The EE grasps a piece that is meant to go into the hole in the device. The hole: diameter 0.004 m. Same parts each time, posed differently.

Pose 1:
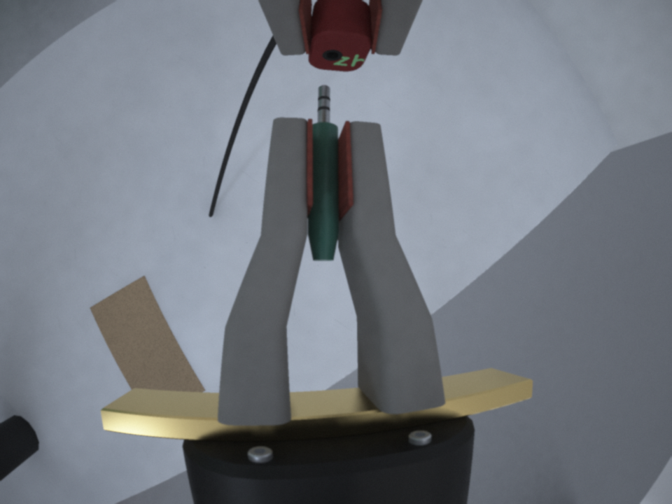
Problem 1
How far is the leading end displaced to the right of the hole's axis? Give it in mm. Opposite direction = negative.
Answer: -2
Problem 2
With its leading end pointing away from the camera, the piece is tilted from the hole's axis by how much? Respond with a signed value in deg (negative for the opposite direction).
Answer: 4.1
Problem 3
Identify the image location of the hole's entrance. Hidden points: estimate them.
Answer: [332, 55]
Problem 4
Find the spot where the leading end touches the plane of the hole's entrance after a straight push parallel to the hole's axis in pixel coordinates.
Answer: [324, 47]
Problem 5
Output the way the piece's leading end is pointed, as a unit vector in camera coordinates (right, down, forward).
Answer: [-0.01, -1.00, 0.08]

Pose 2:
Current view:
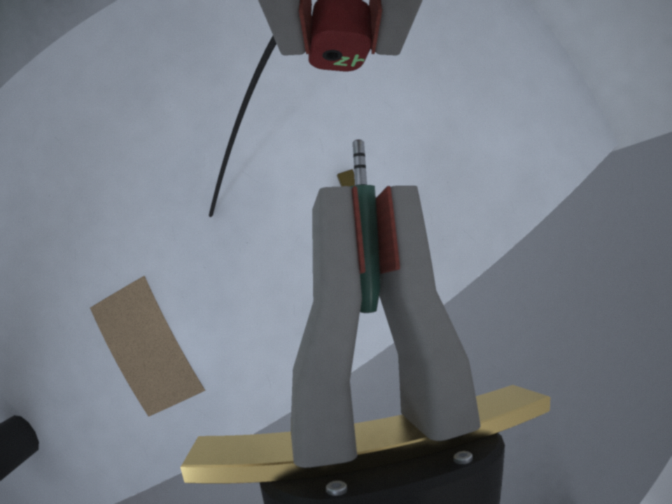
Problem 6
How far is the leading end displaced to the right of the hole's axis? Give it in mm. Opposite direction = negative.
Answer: 8
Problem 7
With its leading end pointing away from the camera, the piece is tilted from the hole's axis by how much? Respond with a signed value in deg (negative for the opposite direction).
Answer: -4.1
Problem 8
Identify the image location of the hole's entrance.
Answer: [332, 55]
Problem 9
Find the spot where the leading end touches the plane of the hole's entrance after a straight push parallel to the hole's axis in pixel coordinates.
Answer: [356, 58]
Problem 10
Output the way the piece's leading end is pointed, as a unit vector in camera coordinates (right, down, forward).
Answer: [-0.06, -1.00, -0.06]

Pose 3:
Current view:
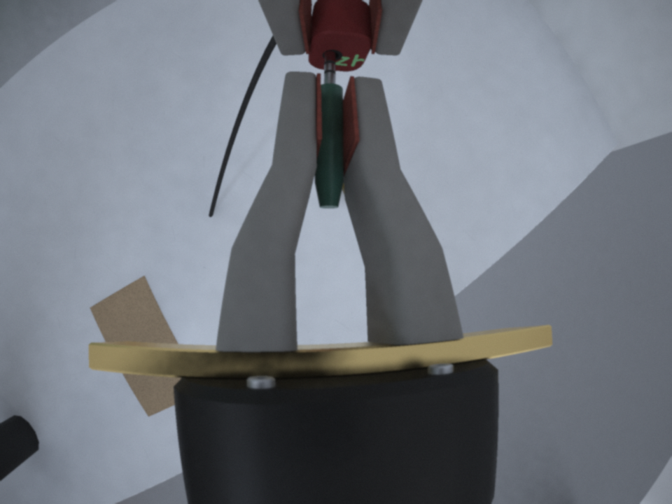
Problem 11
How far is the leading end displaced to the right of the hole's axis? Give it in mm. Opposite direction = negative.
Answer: -1
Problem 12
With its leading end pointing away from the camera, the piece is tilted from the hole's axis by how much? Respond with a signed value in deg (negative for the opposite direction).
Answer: -0.2
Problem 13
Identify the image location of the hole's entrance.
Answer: [332, 55]
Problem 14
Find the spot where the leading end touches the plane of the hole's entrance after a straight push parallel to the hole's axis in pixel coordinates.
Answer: [330, 52]
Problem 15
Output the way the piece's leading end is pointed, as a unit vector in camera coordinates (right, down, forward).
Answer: [0.00, -1.00, 0.01]

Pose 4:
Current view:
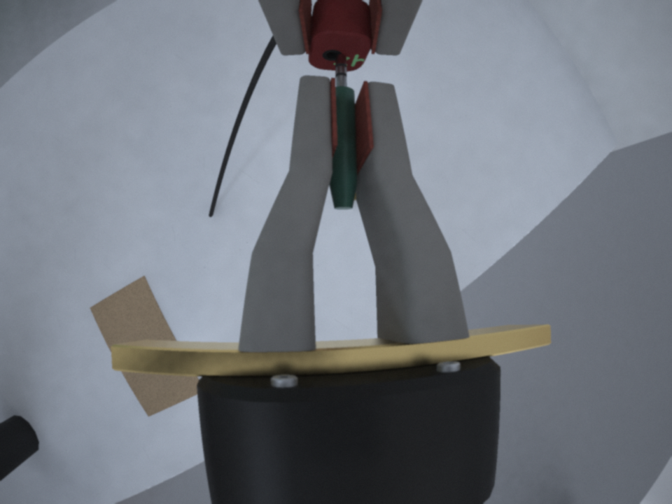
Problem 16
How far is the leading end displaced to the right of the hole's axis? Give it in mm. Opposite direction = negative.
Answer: 3
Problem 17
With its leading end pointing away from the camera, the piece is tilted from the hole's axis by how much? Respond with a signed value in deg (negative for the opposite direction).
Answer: -0.7
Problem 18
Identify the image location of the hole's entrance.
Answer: [332, 55]
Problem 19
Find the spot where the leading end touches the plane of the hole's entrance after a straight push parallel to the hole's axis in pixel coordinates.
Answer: [340, 55]
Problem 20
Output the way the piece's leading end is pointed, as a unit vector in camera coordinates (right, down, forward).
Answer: [-0.01, -1.00, 0.00]

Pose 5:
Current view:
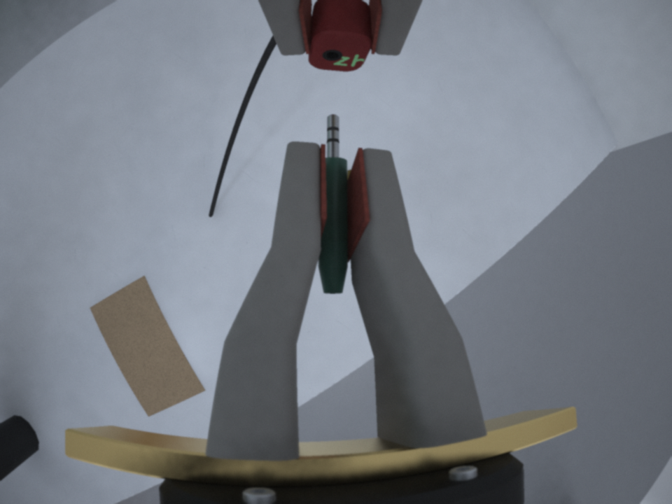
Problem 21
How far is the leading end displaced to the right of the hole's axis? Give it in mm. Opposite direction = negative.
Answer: 0
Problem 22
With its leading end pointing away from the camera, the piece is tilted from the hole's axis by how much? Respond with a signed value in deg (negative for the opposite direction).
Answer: 0.0
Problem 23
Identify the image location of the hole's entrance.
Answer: [332, 55]
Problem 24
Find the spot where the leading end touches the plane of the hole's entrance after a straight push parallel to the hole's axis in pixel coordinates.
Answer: [333, 51]
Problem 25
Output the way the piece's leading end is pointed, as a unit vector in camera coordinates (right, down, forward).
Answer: [0.00, -1.00, 0.01]
